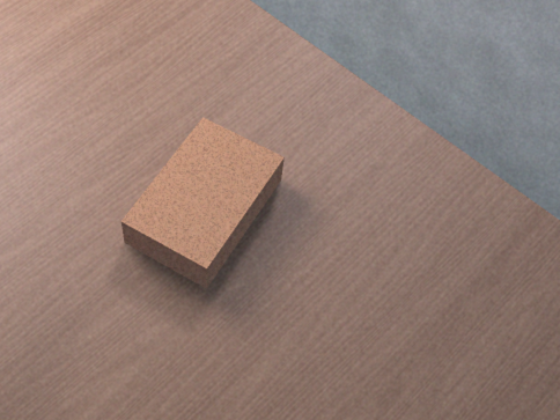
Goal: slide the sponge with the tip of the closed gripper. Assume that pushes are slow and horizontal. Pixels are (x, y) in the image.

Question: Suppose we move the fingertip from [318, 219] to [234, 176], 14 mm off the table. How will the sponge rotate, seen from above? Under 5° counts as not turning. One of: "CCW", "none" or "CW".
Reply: CCW
